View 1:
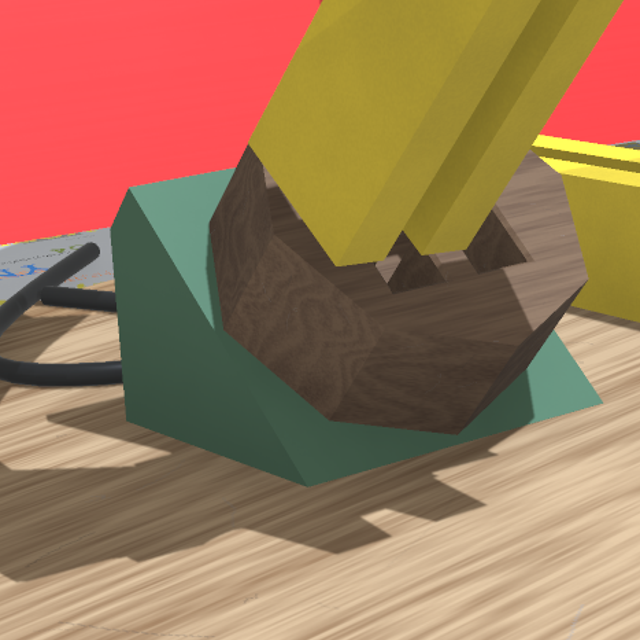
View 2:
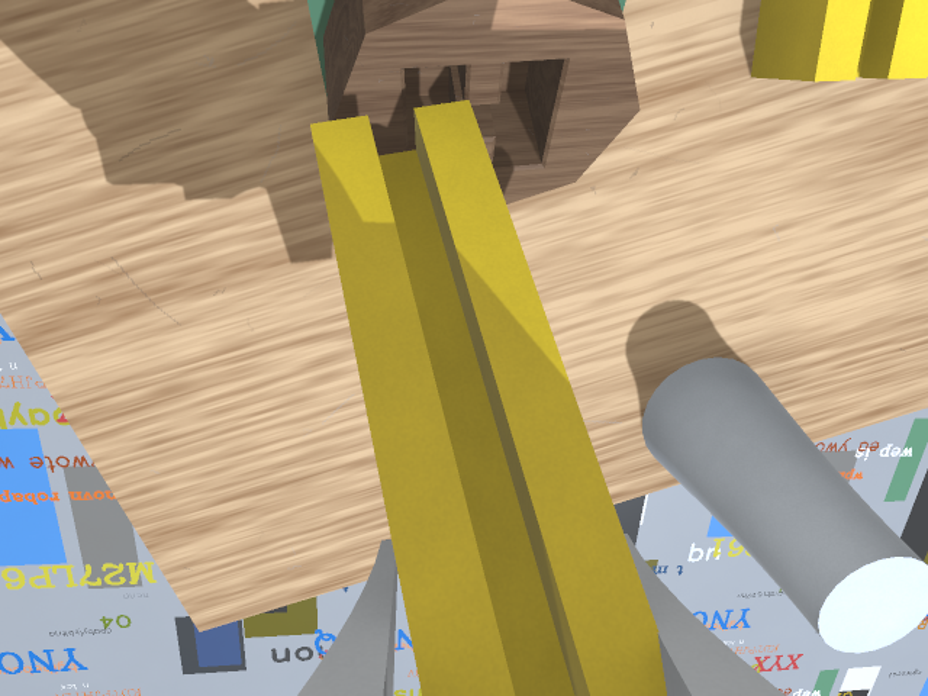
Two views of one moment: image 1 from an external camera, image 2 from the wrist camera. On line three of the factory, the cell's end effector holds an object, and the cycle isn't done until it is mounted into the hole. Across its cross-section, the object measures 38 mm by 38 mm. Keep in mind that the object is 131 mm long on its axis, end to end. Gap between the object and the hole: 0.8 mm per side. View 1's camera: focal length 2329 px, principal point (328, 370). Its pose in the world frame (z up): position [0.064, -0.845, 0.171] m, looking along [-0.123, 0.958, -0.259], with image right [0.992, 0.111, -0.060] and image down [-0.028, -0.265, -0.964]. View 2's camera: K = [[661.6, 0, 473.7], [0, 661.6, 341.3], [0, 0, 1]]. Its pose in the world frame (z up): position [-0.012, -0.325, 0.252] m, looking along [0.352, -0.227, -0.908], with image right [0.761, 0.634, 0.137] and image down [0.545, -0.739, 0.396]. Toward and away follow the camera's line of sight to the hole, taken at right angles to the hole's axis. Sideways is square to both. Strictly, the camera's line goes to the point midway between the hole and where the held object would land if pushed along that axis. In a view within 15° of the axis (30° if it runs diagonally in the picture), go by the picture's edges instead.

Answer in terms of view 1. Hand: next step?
Swing the object's back end 8° closer to the camera, pivoting on its tip. Move the object 13.5 mm right and 19.9 mm farther from the camera. Then push it straight in.
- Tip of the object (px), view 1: (357, 196)
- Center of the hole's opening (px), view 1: (419, 208)
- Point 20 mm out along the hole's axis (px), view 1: (454, 150)
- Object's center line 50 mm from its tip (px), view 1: (458, 22)
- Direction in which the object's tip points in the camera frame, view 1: [-0.41, 0.67, 0.62]
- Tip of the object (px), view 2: (396, 168)
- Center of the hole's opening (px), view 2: (480, 124)
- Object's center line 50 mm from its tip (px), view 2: (439, 331)
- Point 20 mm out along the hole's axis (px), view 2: (491, 184)
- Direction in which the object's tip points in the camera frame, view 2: [-0.25, -0.86, 0.45]
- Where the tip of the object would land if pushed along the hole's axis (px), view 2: (392, 134)
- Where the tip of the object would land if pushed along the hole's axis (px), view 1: (338, 230)
